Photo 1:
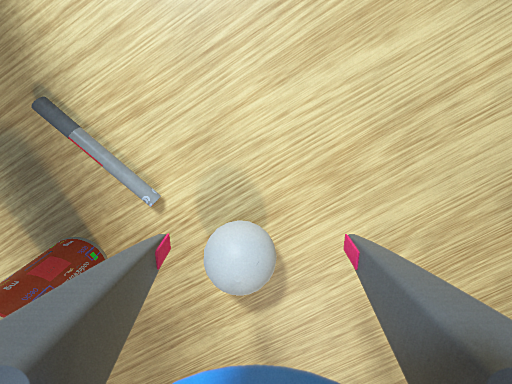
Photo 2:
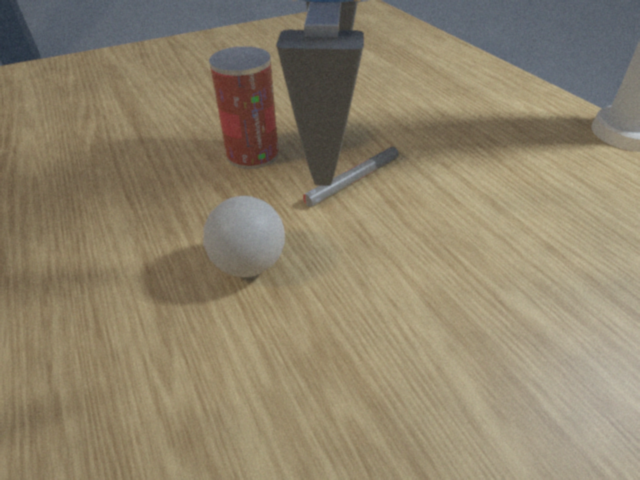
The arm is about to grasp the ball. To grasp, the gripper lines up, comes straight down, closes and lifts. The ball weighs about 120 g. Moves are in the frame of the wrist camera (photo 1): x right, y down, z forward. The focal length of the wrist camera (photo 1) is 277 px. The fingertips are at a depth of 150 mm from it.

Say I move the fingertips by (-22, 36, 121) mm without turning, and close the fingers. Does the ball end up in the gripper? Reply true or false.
true

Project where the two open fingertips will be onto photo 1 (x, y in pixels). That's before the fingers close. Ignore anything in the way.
(186, 256) and (282, 256)

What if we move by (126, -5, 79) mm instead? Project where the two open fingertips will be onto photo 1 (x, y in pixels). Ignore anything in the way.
(352, 218) and (466, 218)

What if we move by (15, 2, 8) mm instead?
(201, 241) and (366, 242)

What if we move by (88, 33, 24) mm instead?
(322, 286) and (471, 287)

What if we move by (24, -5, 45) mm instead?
(223, 222) and (357, 222)
